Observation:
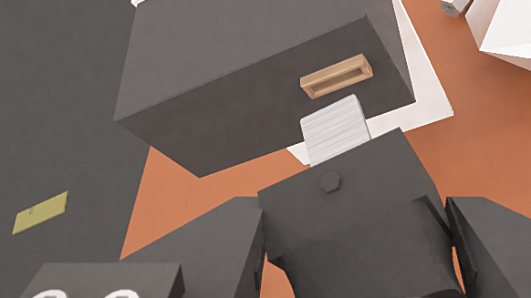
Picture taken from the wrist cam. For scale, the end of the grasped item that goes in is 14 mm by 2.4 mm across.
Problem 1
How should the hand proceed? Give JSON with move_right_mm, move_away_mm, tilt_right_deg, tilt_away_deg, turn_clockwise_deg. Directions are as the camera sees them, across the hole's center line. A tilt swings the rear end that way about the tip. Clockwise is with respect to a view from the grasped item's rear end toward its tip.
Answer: {"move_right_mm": 2.7, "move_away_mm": 9.6, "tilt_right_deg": -8, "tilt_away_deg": 3, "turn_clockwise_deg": -1}
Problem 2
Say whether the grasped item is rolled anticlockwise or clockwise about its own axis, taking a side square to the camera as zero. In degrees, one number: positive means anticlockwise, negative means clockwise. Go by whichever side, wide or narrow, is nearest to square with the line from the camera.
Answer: +15
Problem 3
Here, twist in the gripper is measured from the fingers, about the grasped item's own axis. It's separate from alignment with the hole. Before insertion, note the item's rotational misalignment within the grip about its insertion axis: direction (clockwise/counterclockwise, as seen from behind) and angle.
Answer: Counterclockwise, 25°
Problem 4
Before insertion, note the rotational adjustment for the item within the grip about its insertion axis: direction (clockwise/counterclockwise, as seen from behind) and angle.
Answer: Clockwise, 25°
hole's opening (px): [336, 82]
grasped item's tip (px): [328, 109]
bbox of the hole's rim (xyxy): [310, 69, 363, 94]
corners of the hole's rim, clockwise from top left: [310, 88], [359, 69], [363, 75], [314, 94]
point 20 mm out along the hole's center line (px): [344, 145]
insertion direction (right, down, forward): [-0.08, -0.81, 0.58]
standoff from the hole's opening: 16.2 mm
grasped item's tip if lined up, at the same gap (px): [342, 132]
